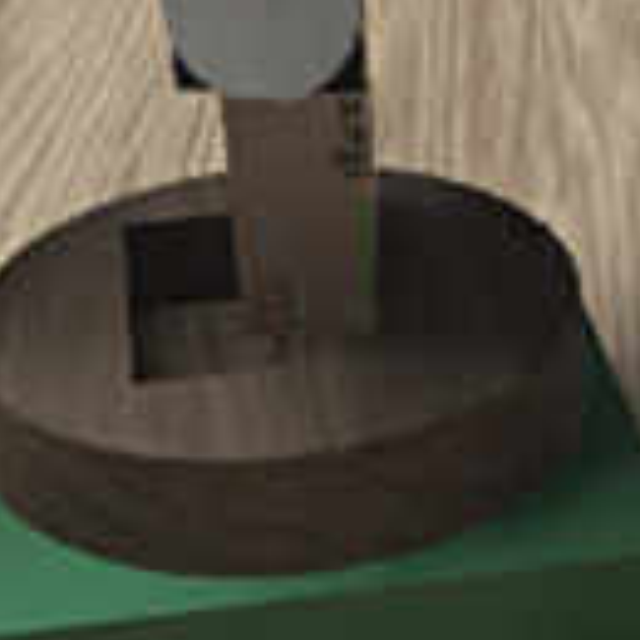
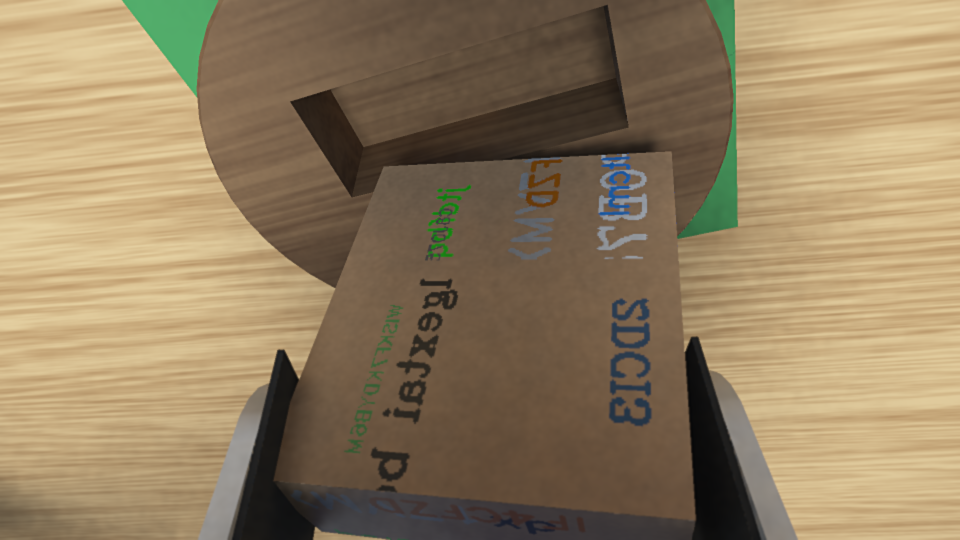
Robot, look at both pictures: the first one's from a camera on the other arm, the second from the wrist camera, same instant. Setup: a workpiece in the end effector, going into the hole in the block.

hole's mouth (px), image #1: [199, 290]
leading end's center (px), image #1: [313, 236]
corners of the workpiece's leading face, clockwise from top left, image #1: [257, 151], [375, 145], [377, 330], [245, 337]
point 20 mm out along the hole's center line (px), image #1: [184, 141]
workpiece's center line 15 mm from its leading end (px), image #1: [305, 133]
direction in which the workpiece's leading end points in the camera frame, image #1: [0.06, 0.87, 0.49]
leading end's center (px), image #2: [526, 200]
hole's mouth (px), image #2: [461, 114]
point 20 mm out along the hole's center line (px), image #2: [455, 216]
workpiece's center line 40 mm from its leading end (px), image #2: [484, 464]
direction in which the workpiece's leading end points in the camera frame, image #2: [0.16, -0.76, 0.63]
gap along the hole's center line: 3 mm
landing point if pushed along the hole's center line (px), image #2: [525, 186]
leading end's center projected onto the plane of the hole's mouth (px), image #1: [315, 259]

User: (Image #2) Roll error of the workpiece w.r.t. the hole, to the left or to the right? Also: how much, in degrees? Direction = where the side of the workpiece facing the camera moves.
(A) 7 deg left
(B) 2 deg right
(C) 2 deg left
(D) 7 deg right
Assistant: D

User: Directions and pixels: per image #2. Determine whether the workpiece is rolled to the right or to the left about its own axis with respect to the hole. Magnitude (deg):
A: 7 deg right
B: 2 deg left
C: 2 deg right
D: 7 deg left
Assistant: A

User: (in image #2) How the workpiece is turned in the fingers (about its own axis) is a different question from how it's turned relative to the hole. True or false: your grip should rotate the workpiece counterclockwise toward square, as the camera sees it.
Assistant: False

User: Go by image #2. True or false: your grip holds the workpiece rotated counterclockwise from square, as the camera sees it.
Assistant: True

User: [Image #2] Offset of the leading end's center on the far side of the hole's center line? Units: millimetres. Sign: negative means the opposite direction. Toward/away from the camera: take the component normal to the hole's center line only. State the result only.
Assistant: 13

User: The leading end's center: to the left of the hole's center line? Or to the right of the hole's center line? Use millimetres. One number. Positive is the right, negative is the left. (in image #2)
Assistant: 9

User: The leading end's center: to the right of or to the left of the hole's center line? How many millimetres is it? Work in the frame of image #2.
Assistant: right, 9 mm

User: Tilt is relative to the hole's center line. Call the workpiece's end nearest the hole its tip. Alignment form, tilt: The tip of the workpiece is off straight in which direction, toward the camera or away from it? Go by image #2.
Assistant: The tip is off straight by 2° toward the camera.

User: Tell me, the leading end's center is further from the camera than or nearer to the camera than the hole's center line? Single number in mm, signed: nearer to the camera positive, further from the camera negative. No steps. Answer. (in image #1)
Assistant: -5

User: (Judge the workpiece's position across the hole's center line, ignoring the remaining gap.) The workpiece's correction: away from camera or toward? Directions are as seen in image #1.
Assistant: Toward the camera.
